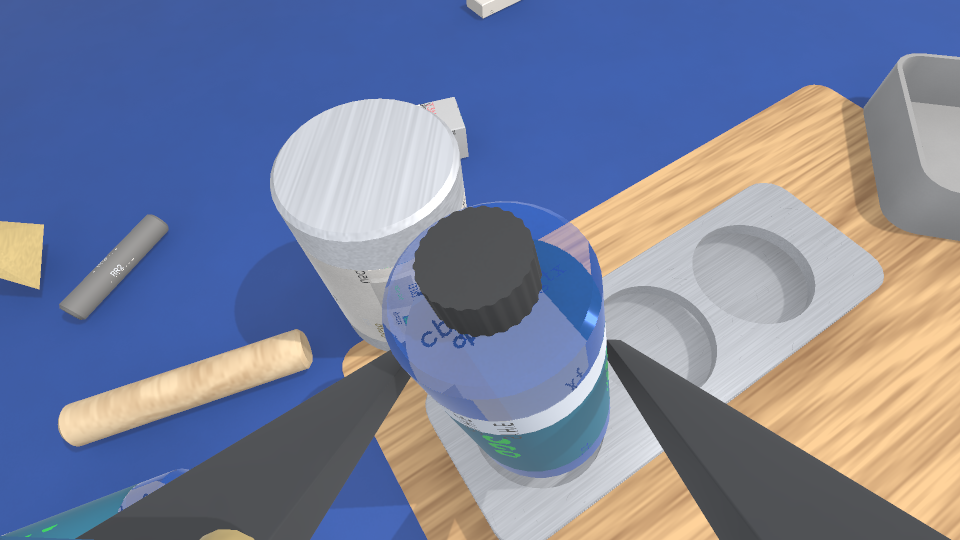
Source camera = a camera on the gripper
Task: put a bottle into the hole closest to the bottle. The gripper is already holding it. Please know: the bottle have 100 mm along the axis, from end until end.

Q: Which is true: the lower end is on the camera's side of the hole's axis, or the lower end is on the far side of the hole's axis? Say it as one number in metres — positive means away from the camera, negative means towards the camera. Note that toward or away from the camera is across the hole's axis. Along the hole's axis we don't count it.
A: 0.0002
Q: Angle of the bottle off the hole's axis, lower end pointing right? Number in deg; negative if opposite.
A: 10
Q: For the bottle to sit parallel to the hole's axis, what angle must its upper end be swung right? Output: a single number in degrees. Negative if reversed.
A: 10
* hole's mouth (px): (537, 417)
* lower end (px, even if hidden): (539, 405)
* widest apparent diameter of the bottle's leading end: 127 px
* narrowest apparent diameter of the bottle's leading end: 125 px
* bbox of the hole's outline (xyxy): [472, 355, 605, 488]
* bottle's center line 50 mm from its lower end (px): (515, 351)
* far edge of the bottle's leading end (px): (547, 346)
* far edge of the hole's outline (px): (546, 355)
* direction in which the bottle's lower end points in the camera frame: [0.23, 0.52, 0.82]
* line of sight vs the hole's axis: 15 degrees
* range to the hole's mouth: 20.5 cm
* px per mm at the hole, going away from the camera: 2.6
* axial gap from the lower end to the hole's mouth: 0.0147 m
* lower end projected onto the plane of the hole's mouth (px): (537, 416)
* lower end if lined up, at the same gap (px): (539, 406)
